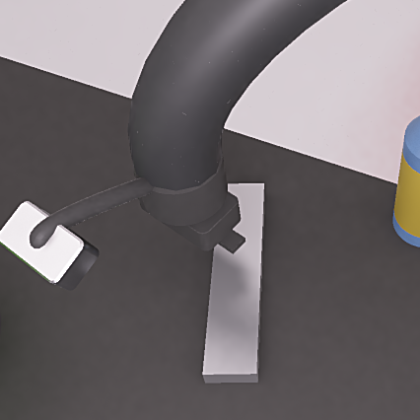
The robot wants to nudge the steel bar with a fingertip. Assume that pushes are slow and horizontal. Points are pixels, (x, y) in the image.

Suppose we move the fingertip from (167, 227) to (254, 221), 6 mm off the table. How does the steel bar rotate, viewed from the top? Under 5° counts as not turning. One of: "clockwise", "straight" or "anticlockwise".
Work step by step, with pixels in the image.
In the image, it goes mostly right.
The center of mass is at (237, 274).
The push's line passes above the center of mass.
Pushing right, above the center of mass, turns it clockwise.
Answer: clockwise
